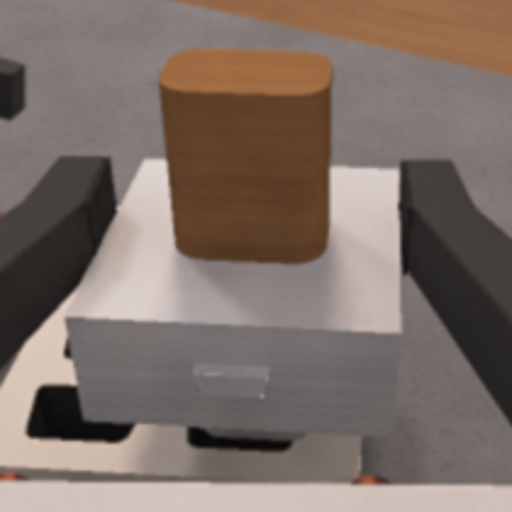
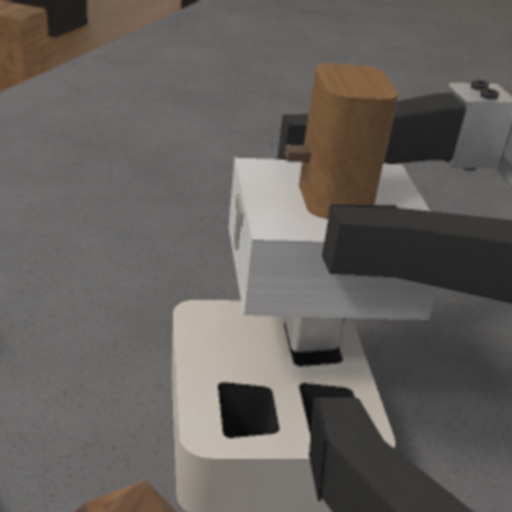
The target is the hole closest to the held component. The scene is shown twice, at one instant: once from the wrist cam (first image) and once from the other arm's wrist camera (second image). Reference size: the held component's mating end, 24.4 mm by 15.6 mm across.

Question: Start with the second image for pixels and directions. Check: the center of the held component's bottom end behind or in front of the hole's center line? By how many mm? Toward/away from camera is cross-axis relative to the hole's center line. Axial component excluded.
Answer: Behind, 3.3 mm
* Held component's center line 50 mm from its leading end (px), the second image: (339, 171)
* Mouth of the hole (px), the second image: (313, 343)
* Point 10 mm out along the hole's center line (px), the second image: (318, 315)
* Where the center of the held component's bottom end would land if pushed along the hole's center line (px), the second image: (309, 336)
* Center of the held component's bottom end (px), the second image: (310, 330)
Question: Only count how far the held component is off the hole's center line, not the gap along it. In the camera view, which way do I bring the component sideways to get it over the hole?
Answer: To the right
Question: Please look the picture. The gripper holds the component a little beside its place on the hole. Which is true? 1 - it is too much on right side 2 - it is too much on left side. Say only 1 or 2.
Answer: 2
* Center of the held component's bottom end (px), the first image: (260, 411)
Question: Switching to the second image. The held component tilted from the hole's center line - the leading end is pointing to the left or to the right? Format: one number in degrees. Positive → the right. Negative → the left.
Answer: 0
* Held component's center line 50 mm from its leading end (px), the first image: (252, 196)
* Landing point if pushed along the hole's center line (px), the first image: (261, 419)
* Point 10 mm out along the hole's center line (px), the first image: (241, 383)
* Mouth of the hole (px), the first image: (243, 420)
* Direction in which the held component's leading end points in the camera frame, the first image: [-0.01, 0.84, 0.54]
